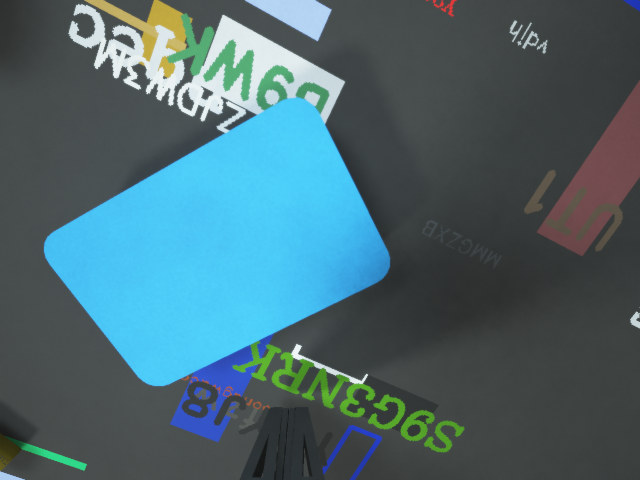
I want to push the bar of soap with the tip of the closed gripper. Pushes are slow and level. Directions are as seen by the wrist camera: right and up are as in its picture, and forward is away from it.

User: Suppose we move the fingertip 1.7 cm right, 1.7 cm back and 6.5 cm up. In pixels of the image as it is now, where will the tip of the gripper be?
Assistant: [339, 232]

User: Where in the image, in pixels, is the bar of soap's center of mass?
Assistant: [230, 245]

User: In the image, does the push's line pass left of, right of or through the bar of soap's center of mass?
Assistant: Right of it

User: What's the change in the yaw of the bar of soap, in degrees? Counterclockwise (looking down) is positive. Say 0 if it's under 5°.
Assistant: 24
